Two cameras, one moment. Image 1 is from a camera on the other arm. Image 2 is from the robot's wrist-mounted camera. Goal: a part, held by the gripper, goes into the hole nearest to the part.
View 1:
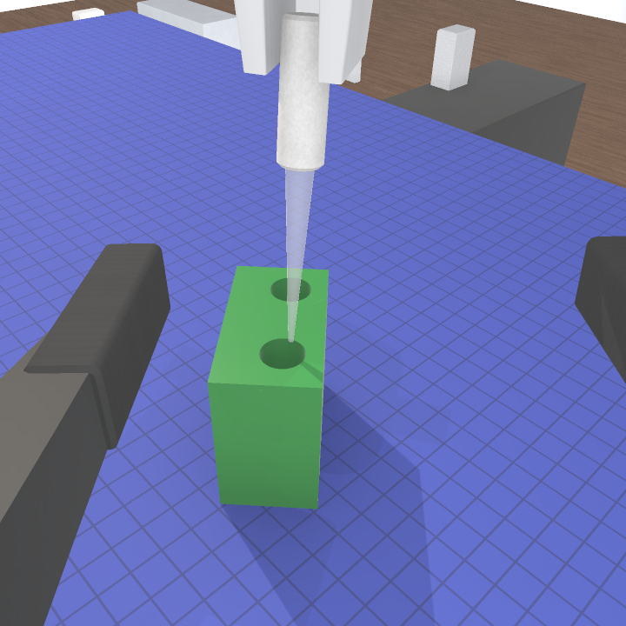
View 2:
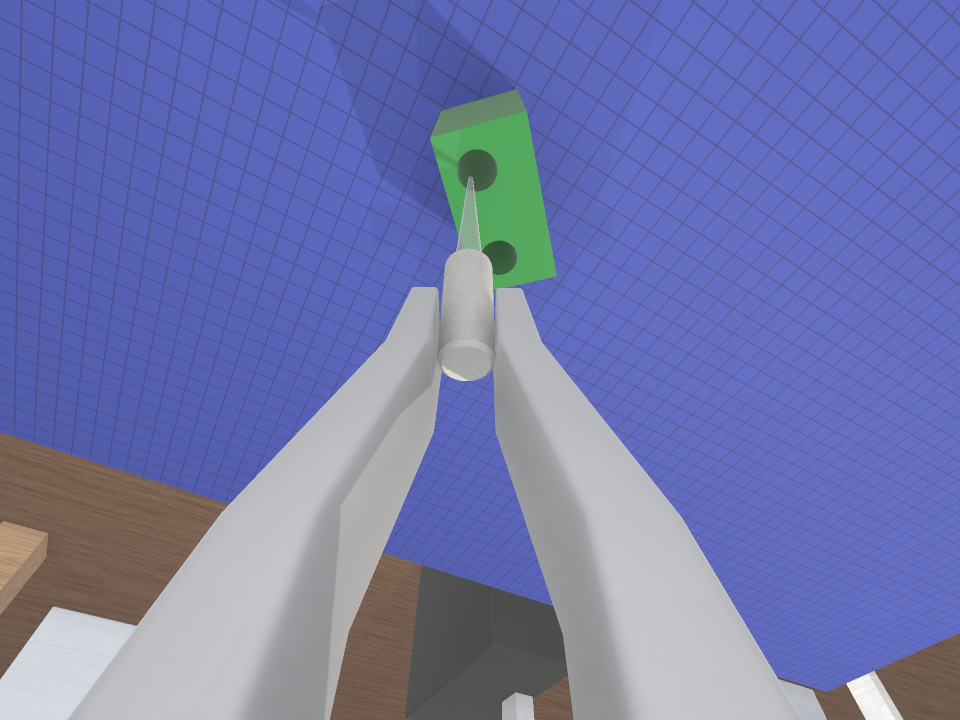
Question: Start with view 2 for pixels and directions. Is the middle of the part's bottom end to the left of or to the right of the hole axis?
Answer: Left

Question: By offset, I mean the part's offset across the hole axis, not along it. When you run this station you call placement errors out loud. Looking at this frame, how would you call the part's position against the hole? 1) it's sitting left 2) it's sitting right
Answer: 1

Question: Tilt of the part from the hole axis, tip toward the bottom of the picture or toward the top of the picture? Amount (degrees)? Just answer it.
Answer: Up, 9°

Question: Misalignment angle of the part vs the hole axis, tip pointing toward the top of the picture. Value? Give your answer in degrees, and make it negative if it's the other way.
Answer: 9

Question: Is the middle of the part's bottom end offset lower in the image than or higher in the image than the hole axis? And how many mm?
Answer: Lower, 1 mm

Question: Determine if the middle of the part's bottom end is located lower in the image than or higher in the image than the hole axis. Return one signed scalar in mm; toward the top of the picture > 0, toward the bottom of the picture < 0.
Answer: -1
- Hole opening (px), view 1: (282, 353)
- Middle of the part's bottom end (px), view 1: (290, 340)
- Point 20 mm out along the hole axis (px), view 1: (282, 298)
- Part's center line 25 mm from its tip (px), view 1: (294, 262)
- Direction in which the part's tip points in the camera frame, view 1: [-0.06, 0.88, 0.47]
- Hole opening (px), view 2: (477, 170)
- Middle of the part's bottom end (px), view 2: (470, 178)
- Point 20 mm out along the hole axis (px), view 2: (476, 187)
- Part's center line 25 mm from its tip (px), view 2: (469, 215)
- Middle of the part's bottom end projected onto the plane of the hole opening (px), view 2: (470, 175)
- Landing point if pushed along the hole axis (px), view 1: (290, 351)

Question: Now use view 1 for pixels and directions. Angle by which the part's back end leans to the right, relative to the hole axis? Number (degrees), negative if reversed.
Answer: 3

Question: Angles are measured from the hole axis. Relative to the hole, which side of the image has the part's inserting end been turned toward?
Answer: Left
